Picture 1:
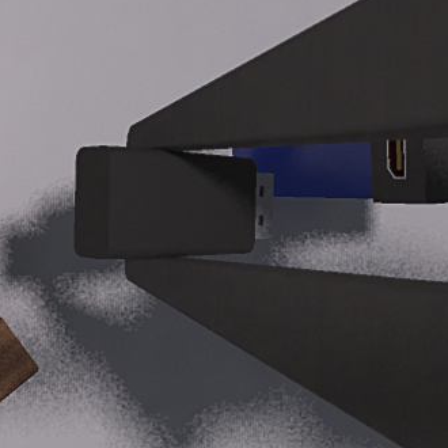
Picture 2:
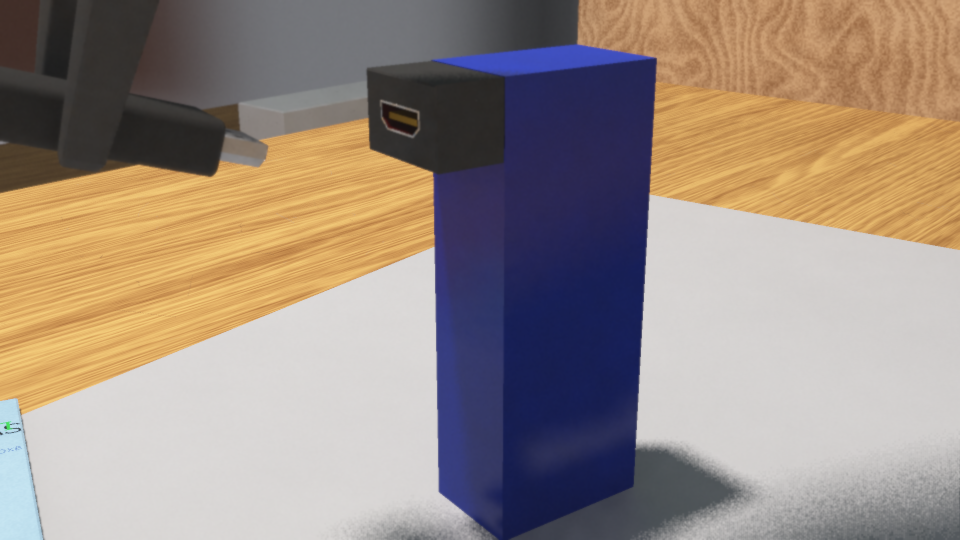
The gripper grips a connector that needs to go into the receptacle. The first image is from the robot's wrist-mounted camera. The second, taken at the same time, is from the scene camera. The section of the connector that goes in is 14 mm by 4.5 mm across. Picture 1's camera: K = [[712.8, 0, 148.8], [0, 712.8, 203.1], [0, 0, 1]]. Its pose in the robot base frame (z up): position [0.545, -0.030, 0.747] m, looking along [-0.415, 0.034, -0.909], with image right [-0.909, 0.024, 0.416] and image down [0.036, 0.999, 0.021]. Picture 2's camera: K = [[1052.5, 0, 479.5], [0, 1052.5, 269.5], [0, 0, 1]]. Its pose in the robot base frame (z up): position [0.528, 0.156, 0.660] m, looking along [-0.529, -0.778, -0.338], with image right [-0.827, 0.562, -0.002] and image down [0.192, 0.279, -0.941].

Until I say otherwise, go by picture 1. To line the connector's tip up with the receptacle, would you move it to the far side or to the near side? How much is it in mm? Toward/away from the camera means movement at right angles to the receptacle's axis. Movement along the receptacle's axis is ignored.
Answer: far side, 0.8 mm

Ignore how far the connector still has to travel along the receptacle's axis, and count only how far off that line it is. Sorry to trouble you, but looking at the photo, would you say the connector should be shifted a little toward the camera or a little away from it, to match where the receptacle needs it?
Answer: away

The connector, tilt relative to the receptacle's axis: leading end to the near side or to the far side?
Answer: far side

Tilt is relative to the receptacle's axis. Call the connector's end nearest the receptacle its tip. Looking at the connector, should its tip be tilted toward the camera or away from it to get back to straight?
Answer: toward

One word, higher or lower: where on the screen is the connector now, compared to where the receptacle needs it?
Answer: lower

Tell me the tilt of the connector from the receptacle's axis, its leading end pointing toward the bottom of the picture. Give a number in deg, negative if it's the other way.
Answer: 4.2
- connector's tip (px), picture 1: (265, 205)
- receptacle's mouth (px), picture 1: (396, 146)
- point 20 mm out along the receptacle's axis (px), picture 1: (329, 148)
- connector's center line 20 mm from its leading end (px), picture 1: (202, 204)
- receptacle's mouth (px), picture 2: (399, 119)
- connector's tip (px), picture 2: (253, 150)
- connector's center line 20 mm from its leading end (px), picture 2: (143, 129)
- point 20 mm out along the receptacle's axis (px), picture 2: (314, 131)
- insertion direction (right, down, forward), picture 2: [0.81, -0.20, 0.55]
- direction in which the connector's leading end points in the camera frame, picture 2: [0.82, 0.11, 0.56]
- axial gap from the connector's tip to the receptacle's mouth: 38.6 mm
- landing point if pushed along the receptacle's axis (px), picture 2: (430, 124)
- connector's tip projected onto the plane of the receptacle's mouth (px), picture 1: (400, 196)

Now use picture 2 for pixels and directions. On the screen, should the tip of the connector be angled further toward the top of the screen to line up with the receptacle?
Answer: Yes
